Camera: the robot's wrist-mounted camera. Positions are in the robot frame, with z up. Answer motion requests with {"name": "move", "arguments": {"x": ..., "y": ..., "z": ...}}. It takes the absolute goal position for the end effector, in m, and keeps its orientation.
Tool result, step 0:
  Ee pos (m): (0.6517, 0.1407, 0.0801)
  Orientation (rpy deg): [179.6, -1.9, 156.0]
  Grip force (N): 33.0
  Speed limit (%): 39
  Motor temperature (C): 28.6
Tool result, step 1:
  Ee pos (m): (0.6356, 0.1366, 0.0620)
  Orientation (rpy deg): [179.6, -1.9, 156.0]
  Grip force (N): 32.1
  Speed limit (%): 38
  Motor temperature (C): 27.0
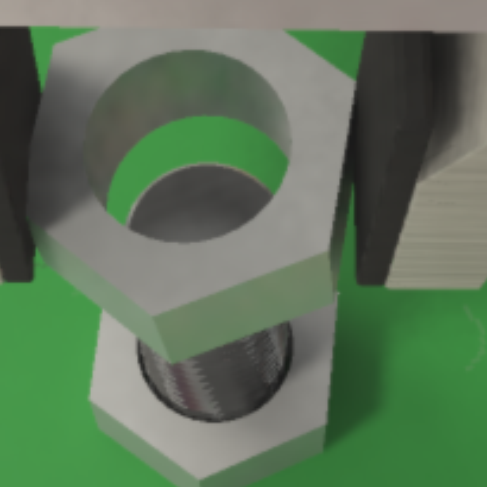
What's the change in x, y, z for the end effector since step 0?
(-0.0161, -0.0041, -0.0181)
